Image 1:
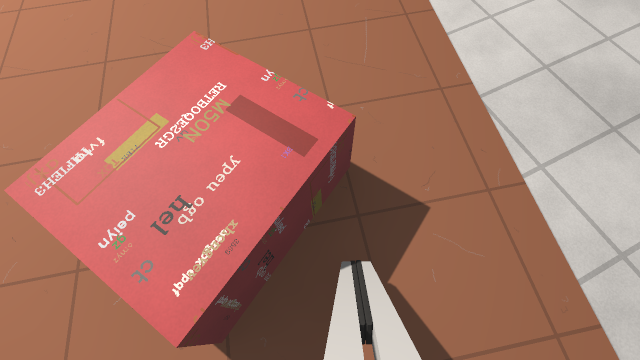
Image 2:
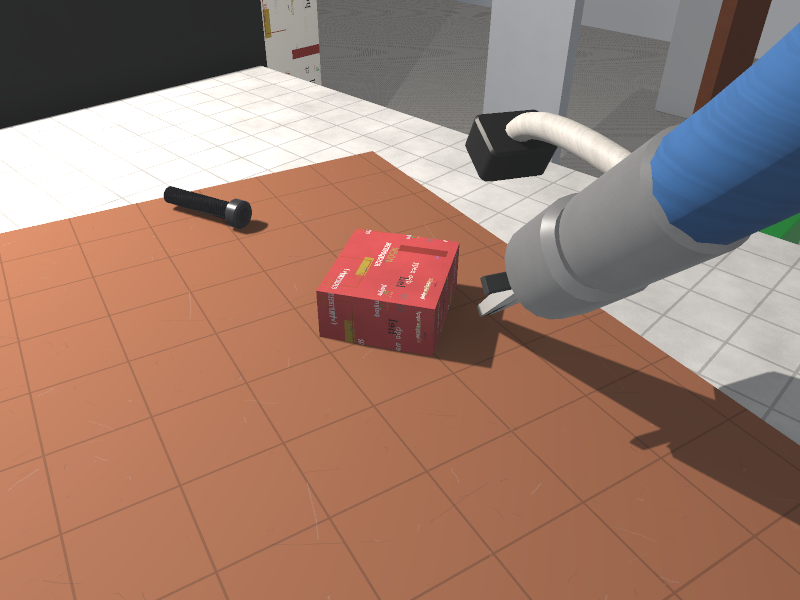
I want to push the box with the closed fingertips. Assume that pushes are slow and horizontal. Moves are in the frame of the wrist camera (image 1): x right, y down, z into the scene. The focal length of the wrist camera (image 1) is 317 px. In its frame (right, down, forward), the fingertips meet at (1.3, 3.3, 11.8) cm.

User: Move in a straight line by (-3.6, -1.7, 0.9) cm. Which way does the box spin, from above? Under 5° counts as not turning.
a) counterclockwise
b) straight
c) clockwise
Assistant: b

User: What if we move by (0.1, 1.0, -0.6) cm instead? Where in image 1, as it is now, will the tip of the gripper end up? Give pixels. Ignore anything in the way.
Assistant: (359, 302)

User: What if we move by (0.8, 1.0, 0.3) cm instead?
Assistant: (375, 291)
